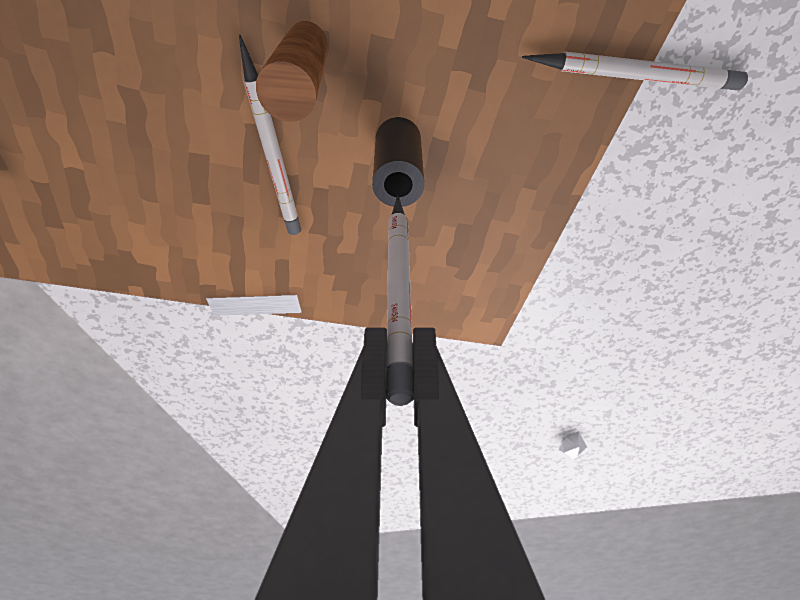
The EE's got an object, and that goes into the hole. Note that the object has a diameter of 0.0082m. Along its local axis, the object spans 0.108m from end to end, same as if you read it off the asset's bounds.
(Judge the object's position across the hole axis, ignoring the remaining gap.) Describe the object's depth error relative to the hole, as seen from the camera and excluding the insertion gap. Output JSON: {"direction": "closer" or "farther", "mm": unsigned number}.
{"direction": "farther", "mm": 1}
